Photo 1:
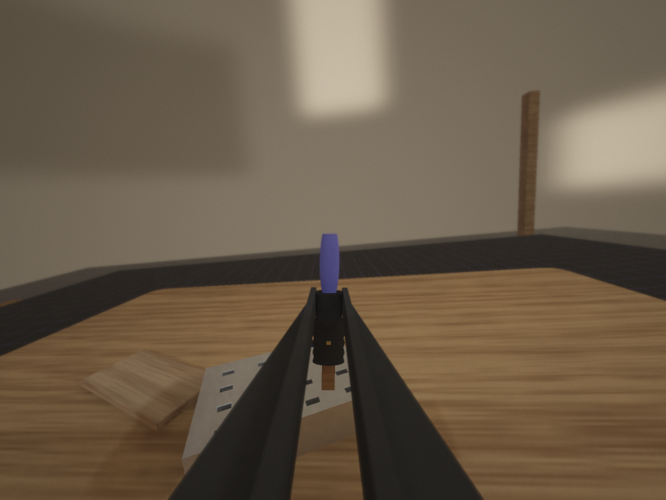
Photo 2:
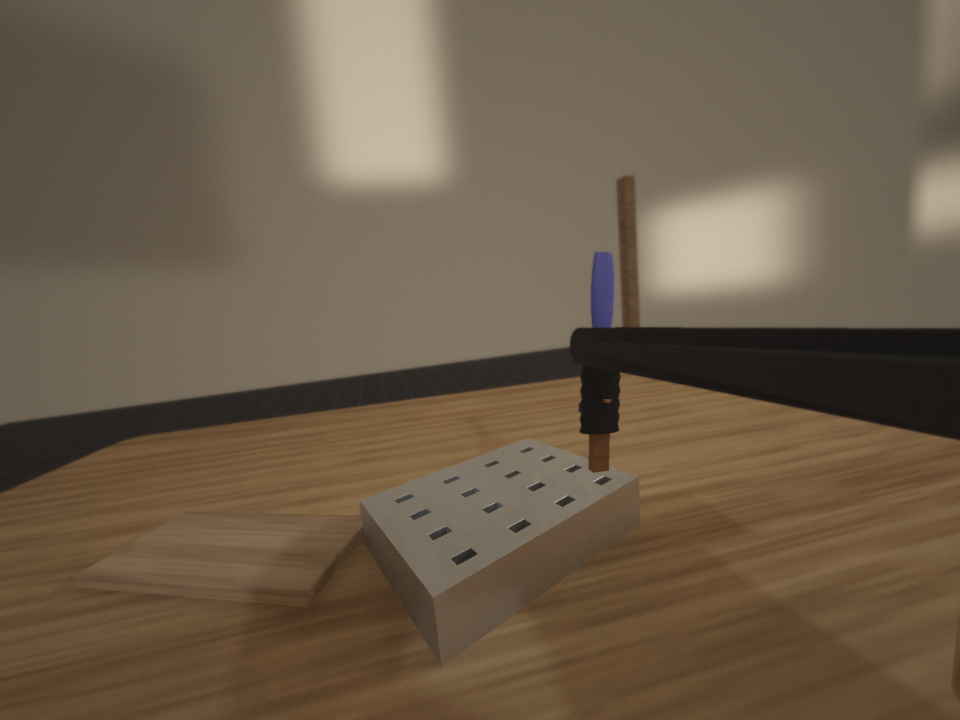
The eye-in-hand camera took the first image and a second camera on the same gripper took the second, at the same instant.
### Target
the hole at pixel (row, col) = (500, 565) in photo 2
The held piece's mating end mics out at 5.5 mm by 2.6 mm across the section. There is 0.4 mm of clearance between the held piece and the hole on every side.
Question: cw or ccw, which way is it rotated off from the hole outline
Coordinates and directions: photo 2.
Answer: cw

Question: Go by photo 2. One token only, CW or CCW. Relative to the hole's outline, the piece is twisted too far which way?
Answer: CW

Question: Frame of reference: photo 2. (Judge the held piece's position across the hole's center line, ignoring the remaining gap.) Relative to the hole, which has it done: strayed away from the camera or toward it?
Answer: toward

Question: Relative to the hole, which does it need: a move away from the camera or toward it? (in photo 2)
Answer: away

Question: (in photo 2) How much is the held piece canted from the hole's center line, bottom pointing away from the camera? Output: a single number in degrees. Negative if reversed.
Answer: -4

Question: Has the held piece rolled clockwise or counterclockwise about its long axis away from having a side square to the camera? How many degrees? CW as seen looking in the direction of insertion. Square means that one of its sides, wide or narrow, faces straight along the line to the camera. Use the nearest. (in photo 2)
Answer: counterclockwise, 35°
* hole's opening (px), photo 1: (312, 401)
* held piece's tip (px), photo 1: (328, 388)
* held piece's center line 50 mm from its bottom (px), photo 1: (329, 272)
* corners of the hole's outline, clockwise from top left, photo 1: (305, 400), (318, 396), (320, 401), (306, 405)
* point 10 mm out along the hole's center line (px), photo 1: (310, 381)
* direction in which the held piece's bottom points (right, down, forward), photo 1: [-0.01, 0.99, 0.14]
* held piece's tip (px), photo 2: (598, 470)
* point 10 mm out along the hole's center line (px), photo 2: (563, 471)
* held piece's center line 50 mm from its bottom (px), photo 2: (602, 305)
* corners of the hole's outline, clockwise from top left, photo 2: (554, 502), (567, 495), (575, 499), (562, 506)
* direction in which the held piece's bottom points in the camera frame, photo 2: [0.01, 1.00, 0.08]
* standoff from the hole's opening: 12 mm
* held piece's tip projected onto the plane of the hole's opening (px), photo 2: (600, 505)
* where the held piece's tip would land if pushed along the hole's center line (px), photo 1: (330, 412)
